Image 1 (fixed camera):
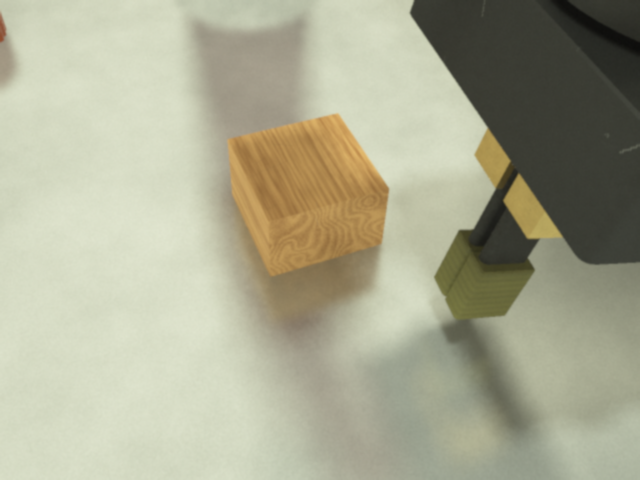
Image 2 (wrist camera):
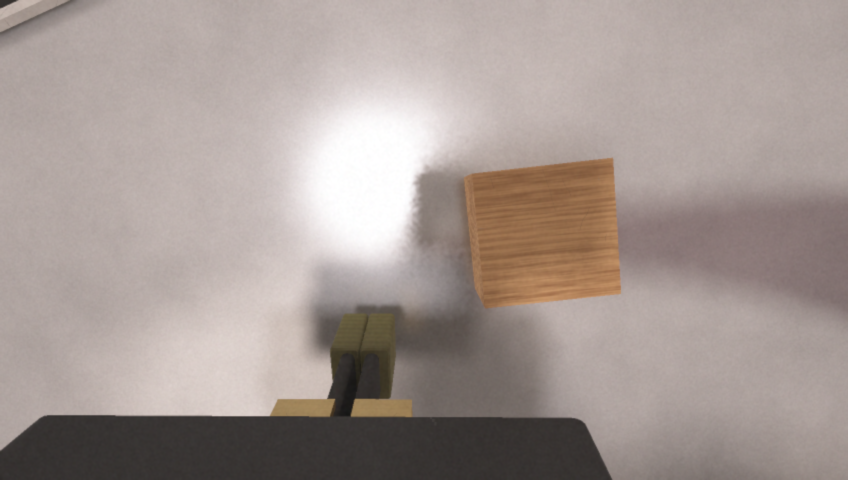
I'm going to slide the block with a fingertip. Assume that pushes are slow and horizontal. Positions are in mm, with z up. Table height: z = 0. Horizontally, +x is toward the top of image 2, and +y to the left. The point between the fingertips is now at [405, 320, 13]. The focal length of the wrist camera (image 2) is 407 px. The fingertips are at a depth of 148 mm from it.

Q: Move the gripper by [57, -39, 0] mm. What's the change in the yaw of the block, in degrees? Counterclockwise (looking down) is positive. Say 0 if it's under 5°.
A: -24
